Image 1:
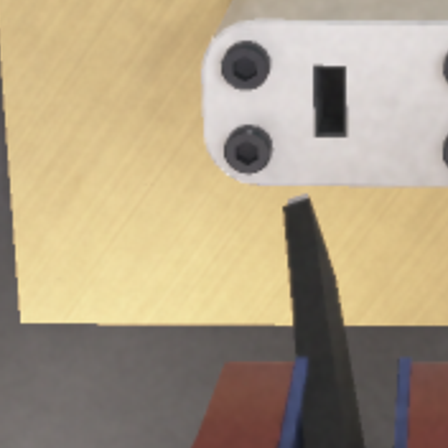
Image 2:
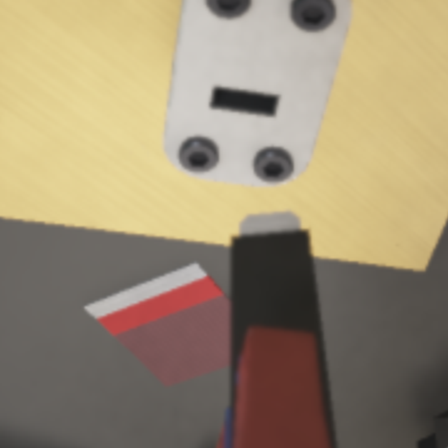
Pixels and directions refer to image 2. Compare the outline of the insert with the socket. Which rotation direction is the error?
Counterclockwise
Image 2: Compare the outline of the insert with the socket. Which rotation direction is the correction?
Clockwise
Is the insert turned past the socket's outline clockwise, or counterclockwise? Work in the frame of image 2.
counterclockwise
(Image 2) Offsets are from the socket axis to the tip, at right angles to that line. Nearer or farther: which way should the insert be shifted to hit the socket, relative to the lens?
Nearer
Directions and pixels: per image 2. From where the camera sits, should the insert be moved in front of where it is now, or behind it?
in front
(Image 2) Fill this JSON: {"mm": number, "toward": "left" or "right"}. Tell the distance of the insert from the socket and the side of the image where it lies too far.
{"mm": 3.2, "toward": "right"}
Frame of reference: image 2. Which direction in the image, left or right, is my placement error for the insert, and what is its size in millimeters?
Right, 3.2 mm
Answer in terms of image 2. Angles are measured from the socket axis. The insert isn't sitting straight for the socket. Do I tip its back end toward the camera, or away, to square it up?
Away
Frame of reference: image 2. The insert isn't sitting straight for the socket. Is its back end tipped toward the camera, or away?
Toward
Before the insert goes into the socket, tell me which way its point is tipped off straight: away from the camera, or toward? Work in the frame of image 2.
Away
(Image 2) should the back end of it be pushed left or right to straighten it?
left
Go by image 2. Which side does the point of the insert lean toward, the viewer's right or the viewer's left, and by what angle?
The viewer's left, 2°
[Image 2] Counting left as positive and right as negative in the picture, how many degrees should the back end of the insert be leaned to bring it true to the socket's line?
2°
